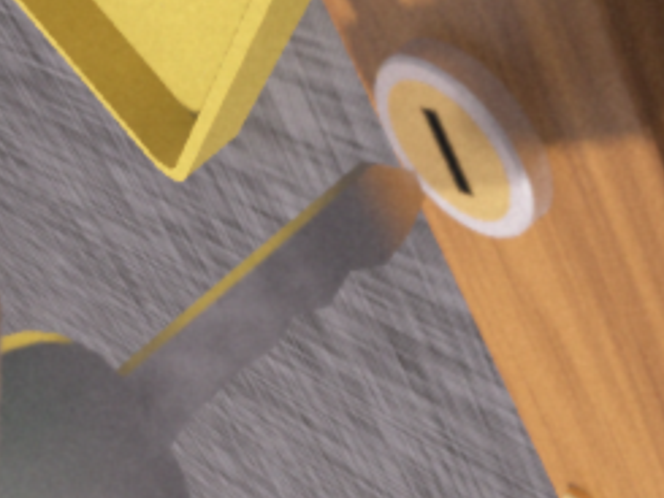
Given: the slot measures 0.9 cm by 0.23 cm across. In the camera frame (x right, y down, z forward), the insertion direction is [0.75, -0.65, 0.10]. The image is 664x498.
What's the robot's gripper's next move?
It's lined up and straight, so guide it straight in.
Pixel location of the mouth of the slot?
(448, 152)
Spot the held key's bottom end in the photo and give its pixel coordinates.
(413, 181)
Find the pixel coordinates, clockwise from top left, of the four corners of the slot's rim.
(419, 106), (436, 109), (475, 197), (459, 192)
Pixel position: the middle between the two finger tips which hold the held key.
(37, 485)
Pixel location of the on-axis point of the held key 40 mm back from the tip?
(55, 489)
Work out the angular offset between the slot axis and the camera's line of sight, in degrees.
65 degrees
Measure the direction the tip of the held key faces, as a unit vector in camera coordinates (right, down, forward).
[0.75, -0.65, 0.10]
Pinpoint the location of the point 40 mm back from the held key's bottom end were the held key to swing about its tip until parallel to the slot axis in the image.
(55, 489)
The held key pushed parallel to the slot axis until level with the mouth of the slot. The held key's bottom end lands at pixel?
(448, 151)
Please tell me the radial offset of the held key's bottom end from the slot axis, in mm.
0.0 mm
